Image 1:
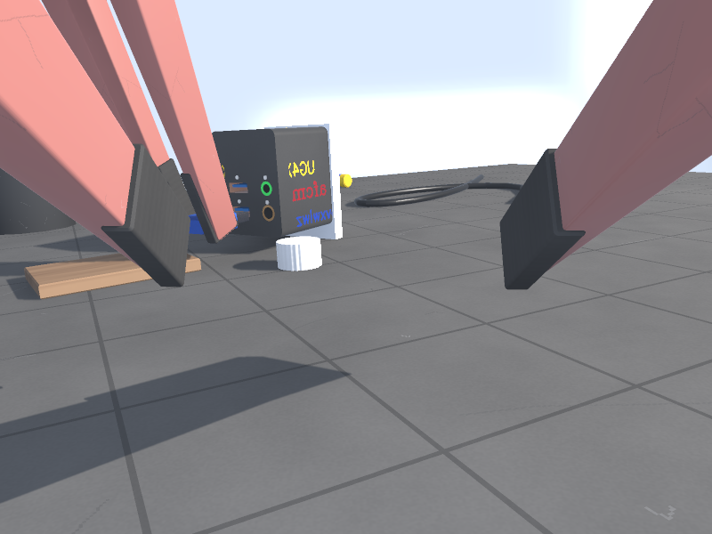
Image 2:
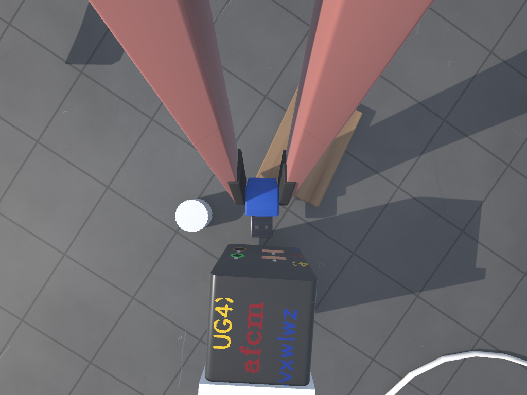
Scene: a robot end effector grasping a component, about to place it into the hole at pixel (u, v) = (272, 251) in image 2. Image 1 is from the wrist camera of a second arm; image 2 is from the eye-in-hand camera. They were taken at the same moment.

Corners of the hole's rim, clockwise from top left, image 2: (261, 249), (283, 250), (284, 253), (261, 251)
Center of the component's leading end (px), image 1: (239, 215)
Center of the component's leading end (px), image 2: (261, 236)
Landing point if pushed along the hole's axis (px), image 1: (250, 213)
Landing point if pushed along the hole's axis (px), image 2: (260, 250)
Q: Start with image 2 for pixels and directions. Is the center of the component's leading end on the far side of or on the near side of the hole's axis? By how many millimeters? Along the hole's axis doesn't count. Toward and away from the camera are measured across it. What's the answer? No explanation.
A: Far side, 0.4 mm
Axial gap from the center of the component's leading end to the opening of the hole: 7.8 mm
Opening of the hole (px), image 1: (240, 211)
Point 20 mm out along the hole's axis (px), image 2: (275, 216)
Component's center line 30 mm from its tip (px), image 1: (195, 225)
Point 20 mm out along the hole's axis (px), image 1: (211, 217)
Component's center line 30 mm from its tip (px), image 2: (262, 183)
